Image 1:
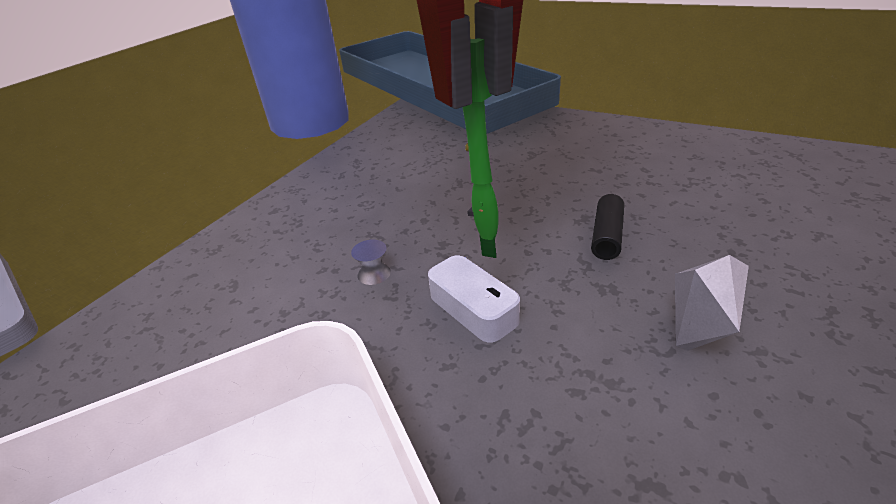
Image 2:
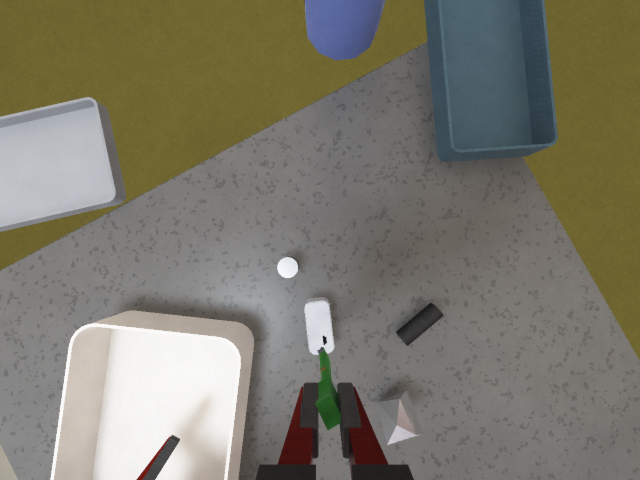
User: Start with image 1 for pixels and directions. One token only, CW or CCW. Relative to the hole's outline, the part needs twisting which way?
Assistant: CW
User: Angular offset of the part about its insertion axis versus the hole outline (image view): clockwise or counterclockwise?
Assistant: counterclockwise
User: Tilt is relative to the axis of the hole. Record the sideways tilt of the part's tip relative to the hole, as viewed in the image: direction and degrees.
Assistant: Right, 4°
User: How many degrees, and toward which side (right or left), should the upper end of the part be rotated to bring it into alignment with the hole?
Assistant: 4° to the right
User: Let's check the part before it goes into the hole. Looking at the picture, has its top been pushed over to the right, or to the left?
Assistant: Left
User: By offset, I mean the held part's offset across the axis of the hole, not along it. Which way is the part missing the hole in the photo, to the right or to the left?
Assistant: It's missing it to the left.
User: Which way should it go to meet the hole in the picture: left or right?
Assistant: Right
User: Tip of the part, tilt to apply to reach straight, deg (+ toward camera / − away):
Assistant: -7°
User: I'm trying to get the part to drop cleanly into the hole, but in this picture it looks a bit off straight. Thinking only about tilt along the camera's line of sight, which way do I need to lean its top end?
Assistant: Toward the camera
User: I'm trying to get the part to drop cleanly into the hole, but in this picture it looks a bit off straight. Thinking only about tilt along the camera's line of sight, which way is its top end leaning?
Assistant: Away from the camera
